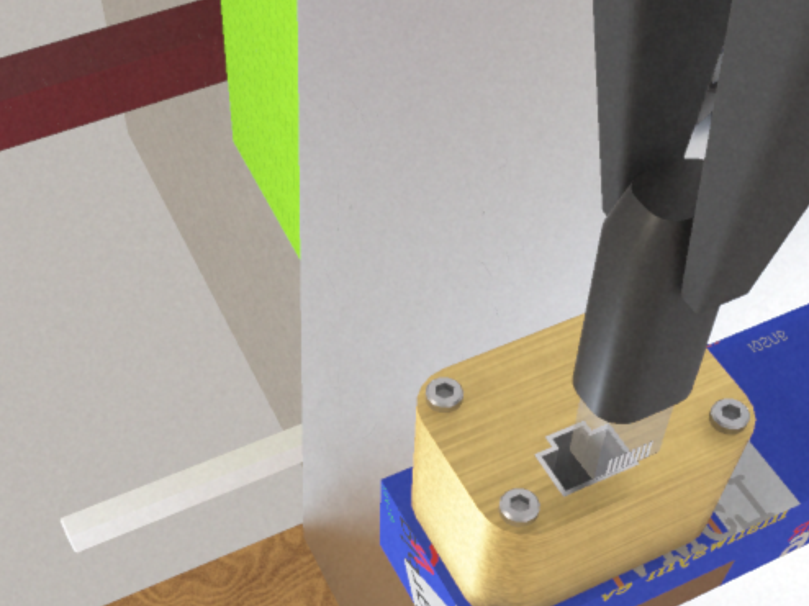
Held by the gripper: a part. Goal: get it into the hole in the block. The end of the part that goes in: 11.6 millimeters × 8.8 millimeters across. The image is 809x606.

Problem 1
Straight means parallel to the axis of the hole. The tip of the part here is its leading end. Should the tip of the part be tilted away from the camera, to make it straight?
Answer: Yes
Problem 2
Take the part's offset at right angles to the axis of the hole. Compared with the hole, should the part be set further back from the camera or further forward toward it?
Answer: Further back
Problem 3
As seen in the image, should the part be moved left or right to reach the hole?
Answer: Left
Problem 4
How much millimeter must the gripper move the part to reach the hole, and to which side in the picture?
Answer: 4 mm to the left
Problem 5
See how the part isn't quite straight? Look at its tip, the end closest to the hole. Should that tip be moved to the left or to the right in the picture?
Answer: Left
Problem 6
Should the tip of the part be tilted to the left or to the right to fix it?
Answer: The tip should be tilted to the left.
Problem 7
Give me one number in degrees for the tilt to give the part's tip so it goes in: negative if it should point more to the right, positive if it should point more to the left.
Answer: +2°
